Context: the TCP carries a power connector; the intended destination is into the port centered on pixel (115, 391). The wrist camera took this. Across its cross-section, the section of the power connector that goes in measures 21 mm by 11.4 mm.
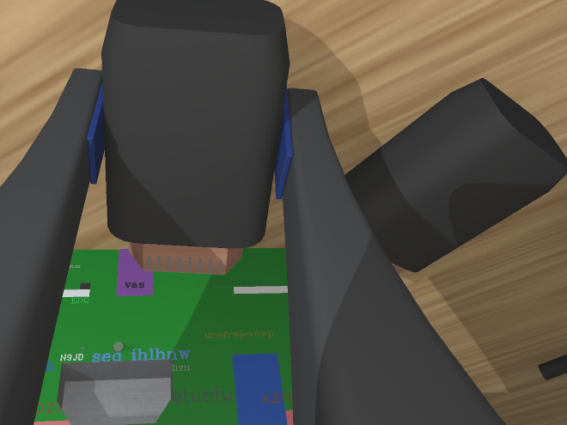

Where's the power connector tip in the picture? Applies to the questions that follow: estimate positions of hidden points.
(185, 250)

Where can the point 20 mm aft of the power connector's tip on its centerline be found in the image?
(190, 164)

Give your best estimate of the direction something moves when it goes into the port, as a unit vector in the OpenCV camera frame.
[-0.11, 0.73, 0.67]

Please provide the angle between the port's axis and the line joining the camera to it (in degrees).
23

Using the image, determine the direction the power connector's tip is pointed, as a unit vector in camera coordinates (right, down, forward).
[-0.08, 0.85, 0.52]

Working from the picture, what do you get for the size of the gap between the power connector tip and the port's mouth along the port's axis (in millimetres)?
22.8

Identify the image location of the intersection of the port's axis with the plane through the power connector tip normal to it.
(112, 333)

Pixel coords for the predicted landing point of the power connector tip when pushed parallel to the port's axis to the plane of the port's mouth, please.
(179, 313)

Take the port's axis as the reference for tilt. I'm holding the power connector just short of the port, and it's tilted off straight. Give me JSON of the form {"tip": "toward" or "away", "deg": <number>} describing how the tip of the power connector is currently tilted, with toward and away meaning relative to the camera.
{"tip": "toward", "deg": 11}

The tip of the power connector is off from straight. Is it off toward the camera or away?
toward

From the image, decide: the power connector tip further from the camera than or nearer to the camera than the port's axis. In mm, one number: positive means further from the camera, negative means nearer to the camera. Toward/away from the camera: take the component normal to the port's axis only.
+16.1

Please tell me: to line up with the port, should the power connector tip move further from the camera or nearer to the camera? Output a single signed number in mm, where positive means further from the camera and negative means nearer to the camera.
-16.1

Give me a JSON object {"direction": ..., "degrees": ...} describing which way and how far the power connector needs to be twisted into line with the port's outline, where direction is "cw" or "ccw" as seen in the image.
{"direction": "ccw", "degrees": 6}

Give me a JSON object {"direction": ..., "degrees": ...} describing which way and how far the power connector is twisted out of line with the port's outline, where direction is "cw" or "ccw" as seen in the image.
{"direction": "cw", "degrees": 6}
